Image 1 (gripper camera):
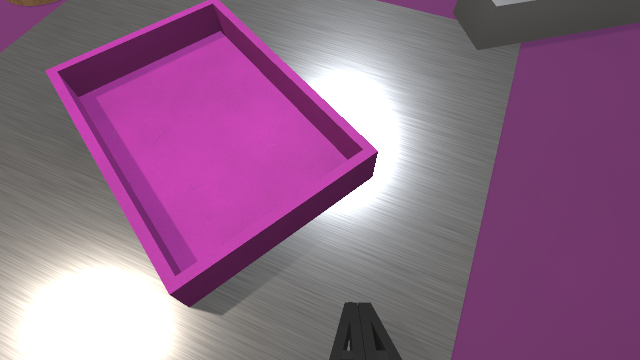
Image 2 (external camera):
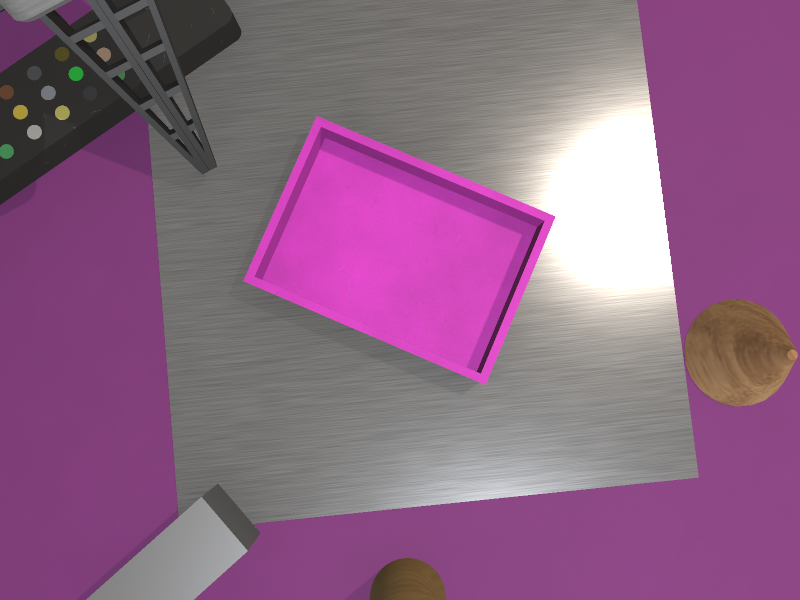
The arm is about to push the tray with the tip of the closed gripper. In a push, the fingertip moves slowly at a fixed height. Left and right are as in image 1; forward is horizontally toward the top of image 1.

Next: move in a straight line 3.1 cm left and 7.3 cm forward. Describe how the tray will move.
It slides, and turns counterclockwise by about 15° (seen from above).

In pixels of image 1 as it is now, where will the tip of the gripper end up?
(271, 123)

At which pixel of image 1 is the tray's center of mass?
(207, 128)
